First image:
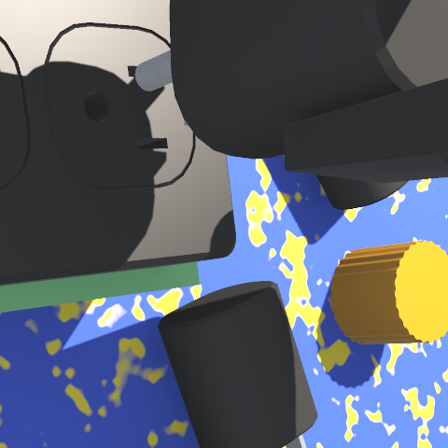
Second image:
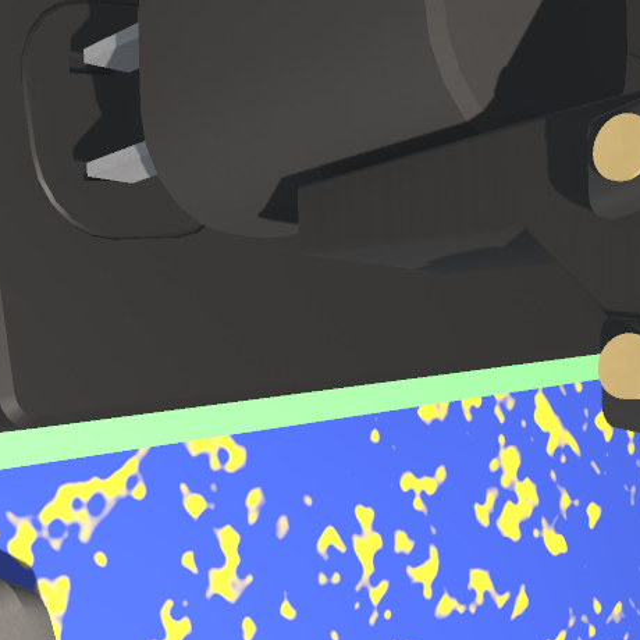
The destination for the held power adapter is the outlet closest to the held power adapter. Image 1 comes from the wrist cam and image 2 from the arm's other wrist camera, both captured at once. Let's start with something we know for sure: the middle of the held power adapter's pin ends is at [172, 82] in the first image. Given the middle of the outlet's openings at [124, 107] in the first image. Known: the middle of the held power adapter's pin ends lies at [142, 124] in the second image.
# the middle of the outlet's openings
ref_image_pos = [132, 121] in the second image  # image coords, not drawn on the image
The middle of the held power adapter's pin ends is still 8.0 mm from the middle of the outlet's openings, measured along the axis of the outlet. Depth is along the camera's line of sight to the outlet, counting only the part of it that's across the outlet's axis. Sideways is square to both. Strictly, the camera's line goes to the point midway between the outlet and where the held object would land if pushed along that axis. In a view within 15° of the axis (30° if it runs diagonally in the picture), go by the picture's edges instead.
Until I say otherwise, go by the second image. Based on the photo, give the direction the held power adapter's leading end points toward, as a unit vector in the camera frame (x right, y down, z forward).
[-0.61, 0.00, 0.79]

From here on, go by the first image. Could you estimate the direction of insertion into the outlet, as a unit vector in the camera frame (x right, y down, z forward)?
[-0.61, 0.00, 0.79]

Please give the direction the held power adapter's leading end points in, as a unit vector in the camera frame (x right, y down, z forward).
[-0.61, 0.01, 0.79]

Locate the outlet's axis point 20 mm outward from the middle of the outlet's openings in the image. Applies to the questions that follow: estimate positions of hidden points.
[195, 79]

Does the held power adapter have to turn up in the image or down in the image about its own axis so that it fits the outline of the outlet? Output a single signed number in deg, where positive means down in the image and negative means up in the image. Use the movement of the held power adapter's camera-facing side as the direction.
7

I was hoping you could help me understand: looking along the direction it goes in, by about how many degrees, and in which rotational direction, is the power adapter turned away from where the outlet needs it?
7° clockwise

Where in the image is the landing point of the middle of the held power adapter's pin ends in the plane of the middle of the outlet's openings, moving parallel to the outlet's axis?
[145, 93]

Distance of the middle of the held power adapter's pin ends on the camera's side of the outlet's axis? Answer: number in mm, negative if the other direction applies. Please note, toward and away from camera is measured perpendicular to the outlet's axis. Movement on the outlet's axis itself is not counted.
-6

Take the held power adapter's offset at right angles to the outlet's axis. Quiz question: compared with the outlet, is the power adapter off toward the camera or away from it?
Away from it

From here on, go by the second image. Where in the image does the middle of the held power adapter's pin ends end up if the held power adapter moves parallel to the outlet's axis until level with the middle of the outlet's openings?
[101, 140]

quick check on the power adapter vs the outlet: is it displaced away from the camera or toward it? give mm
toward the camera, 6 mm

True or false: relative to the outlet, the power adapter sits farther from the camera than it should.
False

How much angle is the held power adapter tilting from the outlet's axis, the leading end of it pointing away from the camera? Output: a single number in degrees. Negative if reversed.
0
